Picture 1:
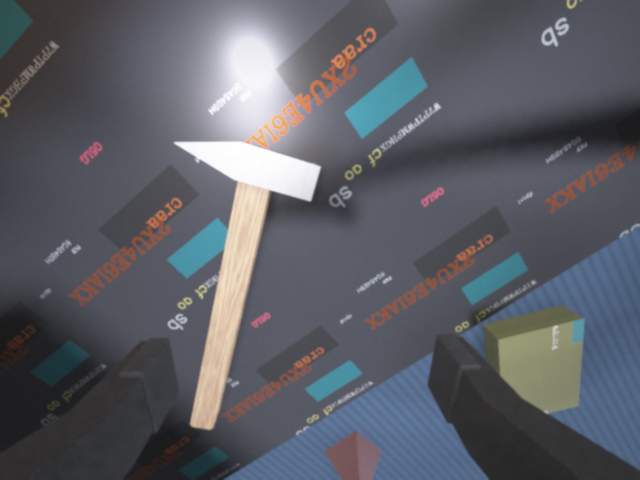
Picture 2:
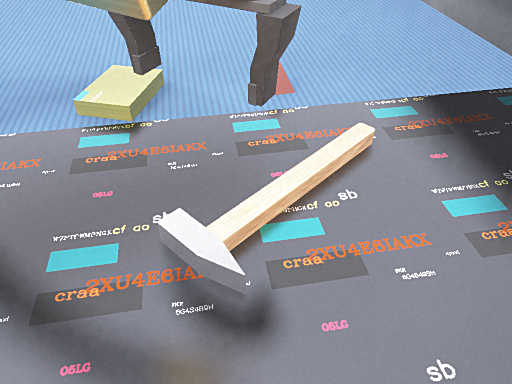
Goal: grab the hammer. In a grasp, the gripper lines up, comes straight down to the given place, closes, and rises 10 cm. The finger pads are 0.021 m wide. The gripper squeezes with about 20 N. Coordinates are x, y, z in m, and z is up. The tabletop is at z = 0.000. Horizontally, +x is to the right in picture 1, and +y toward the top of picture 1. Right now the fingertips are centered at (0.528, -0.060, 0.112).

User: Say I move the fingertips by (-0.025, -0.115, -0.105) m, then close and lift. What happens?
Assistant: A finger hits the hammer on the way in.

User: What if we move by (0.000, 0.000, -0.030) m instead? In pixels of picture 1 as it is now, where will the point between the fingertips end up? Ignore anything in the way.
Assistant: (306, 313)

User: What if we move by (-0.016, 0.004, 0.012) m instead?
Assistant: (251, 384)

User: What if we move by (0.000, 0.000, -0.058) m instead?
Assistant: (306, 284)

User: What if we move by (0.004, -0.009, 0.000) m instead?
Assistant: (319, 382)
